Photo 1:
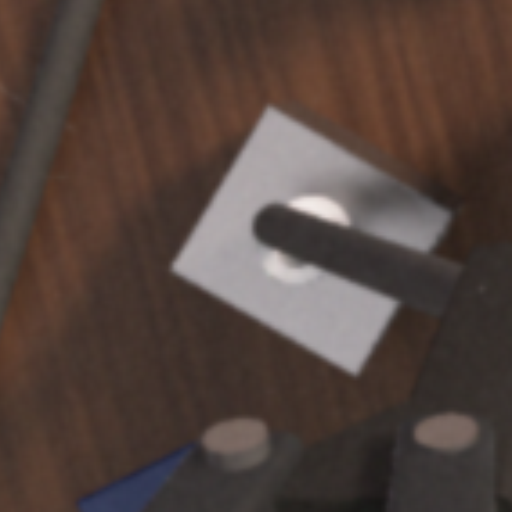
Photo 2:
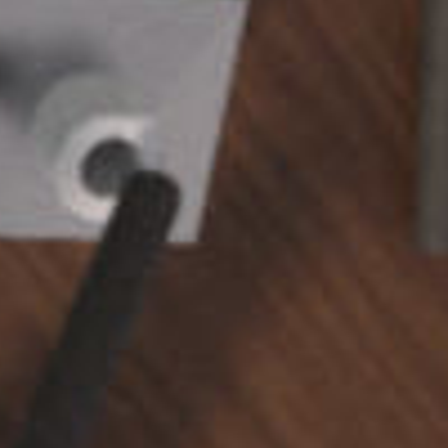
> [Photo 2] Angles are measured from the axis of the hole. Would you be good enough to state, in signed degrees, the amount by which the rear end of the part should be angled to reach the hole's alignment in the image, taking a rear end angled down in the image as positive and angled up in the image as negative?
-11°

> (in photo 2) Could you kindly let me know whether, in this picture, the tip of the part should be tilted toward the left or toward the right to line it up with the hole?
The tip should be tilted toward the left.

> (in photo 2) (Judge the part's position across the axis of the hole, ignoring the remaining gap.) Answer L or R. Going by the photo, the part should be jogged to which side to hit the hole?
L

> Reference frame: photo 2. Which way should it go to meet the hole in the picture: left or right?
Left

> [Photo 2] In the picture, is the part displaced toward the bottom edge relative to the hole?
Yes

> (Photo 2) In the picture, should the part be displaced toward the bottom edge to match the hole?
No

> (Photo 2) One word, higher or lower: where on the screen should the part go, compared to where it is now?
higher
